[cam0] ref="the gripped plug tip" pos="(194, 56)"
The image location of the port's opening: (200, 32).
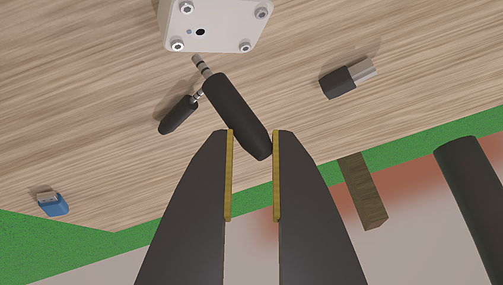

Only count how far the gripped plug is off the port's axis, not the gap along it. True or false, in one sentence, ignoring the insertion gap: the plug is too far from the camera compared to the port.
False, it is not too far from the camera.
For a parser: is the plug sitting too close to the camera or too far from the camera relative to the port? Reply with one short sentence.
It is too close to the camera.
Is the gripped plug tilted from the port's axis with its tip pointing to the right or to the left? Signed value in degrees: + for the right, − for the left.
-18
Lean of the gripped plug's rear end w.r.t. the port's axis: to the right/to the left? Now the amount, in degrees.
18 degrees right
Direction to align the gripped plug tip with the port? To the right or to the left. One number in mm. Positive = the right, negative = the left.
4.6
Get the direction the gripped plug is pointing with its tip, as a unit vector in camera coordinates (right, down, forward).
[-0.55, -0.77, 0.32]
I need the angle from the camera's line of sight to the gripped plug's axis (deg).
54
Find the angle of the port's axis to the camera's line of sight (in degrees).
49
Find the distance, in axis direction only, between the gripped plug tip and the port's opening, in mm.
13.6
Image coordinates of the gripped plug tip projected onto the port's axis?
(207, 58)
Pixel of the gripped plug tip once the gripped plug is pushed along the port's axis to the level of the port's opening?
(187, 28)
